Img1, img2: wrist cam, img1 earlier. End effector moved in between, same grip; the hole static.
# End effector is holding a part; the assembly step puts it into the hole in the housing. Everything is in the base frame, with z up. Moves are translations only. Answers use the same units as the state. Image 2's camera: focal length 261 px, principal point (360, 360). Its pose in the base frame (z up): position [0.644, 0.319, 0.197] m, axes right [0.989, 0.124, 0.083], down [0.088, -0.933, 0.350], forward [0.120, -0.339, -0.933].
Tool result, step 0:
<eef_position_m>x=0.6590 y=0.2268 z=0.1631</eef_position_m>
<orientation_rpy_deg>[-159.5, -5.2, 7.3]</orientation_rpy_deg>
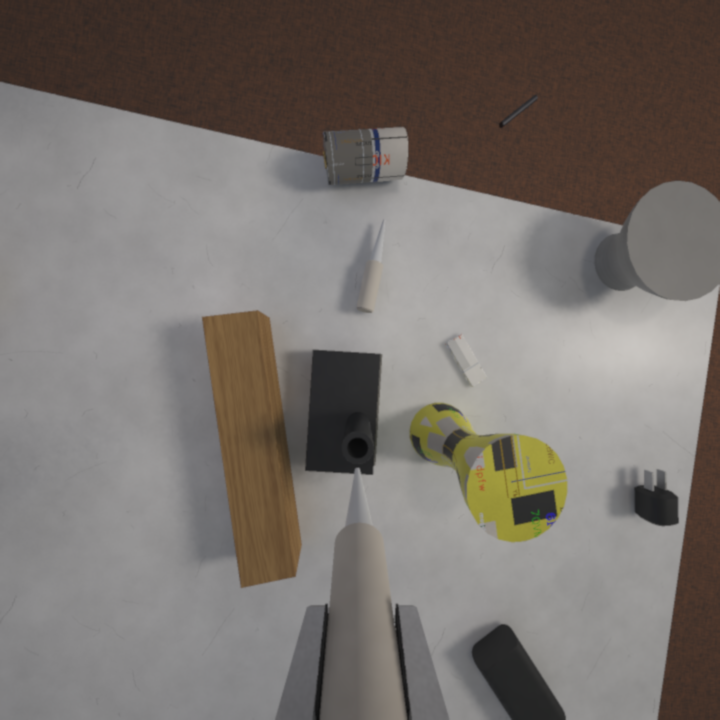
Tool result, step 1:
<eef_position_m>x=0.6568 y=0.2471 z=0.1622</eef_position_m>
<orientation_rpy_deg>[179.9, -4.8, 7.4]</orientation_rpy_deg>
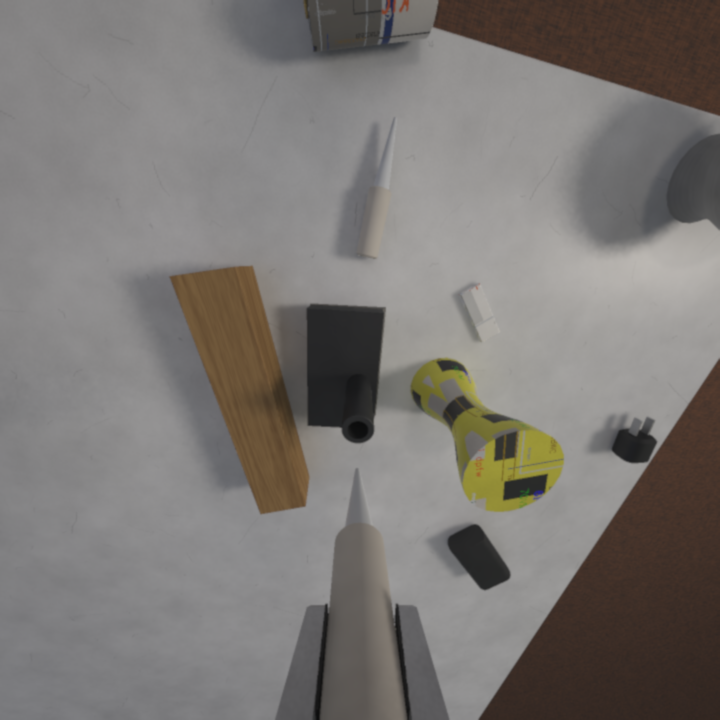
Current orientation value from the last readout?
[179.9, -4.8, 7.4]
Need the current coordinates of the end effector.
x=0.6568 y=0.2471 z=0.1622
